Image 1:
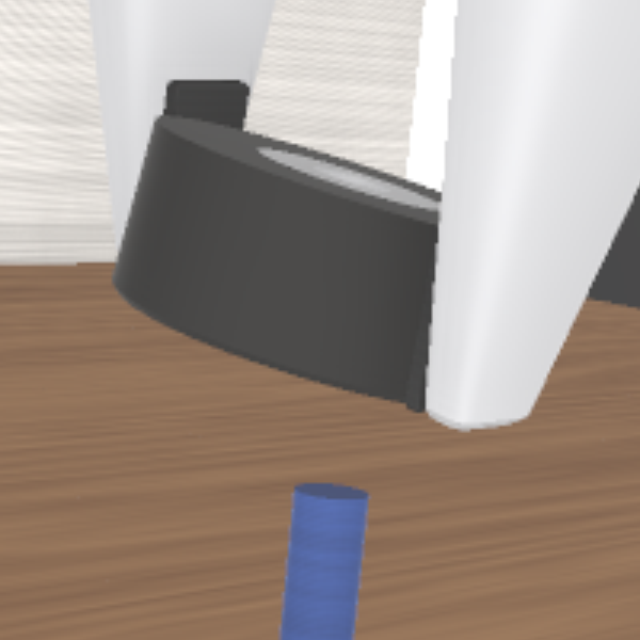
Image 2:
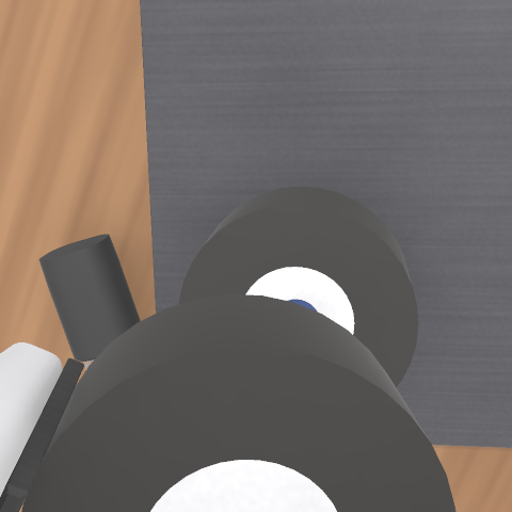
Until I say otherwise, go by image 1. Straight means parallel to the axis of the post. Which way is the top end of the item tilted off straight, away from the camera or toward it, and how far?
Toward the camera, 2 degrees

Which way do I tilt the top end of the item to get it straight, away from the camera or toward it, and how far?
Away from the camera, 2 degrees

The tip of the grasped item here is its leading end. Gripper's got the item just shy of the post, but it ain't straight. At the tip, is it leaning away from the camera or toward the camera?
Away

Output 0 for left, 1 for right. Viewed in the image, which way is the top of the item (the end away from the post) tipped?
1

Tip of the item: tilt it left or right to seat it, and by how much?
Right by 11°

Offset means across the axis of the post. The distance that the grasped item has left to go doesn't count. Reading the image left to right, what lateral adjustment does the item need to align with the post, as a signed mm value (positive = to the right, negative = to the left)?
+4.6 mm

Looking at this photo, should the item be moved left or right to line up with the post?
It should be moved right.
